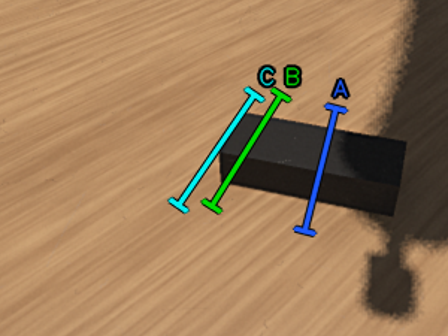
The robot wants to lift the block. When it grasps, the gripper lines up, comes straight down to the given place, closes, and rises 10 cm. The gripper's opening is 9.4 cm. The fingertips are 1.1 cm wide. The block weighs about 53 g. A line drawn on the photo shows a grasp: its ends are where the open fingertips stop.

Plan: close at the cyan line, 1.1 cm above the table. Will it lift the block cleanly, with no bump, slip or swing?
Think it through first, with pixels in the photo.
Open fingertips: (178, 205) and (254, 94)
Way in: clear.
The fingers overlap it by 0.9 cm from their tips.
They meet a corner or a slope.
That's too steep for friction to hold.
Answer: No
